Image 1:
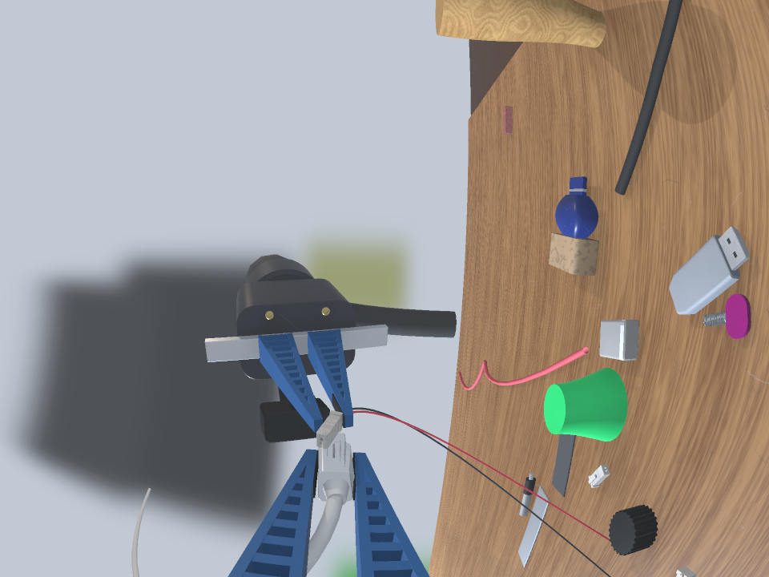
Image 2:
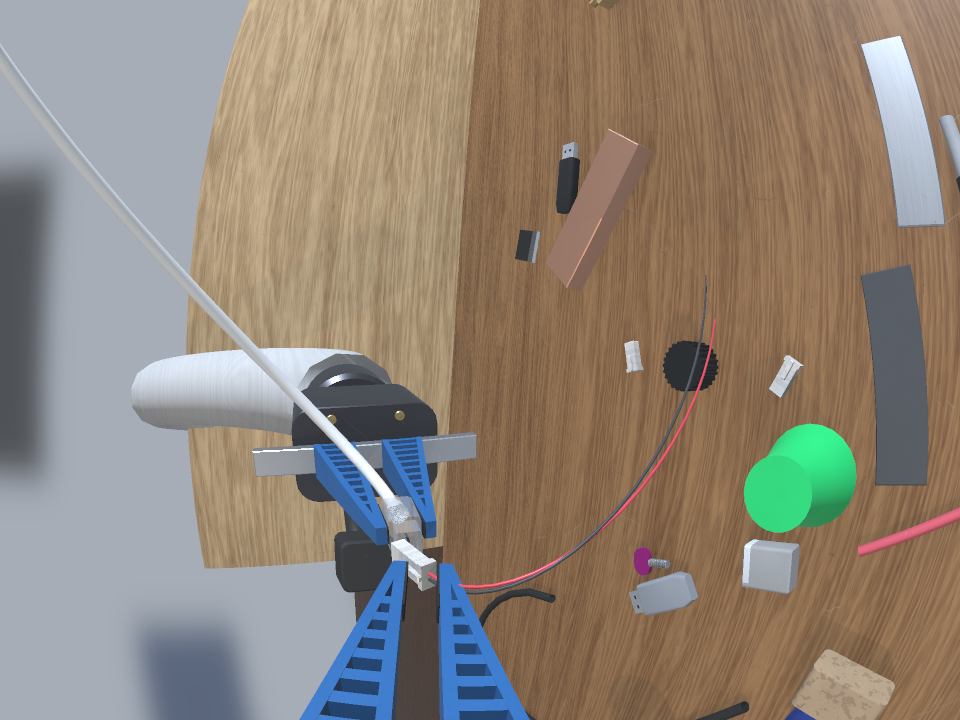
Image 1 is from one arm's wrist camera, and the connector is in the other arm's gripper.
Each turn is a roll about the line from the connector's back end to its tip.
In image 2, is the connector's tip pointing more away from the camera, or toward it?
away
